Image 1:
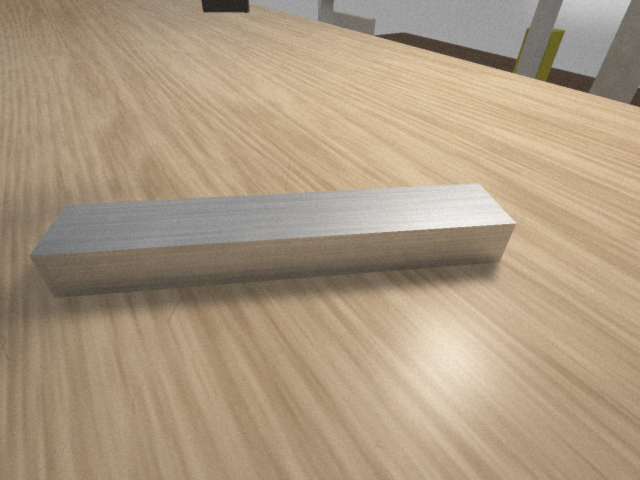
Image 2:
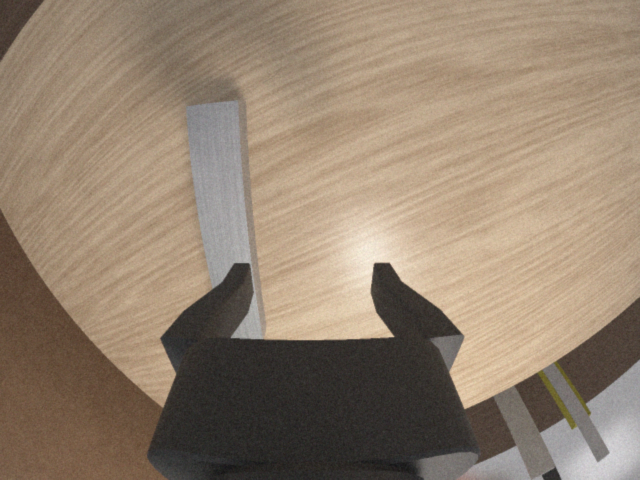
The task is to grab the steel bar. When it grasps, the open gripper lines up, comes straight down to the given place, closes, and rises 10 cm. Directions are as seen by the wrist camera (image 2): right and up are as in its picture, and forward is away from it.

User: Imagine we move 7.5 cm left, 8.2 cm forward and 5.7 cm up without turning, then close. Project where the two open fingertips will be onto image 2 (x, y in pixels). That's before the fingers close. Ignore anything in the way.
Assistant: (191, 198) and (263, 196)

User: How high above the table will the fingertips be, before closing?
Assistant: 1.4 cm

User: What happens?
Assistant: It swings in the fingers, since they grip too far from its center of mass.

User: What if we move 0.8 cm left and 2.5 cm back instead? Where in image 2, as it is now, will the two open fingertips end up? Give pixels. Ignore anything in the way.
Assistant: (223, 285) and (364, 286)

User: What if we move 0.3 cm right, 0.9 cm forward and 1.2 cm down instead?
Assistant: (262, 297) and (374, 296)

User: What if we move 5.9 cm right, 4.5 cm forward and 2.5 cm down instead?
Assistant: (352, 306) and (438, 302)

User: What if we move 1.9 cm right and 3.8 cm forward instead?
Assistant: (293, 271) and (389, 270)
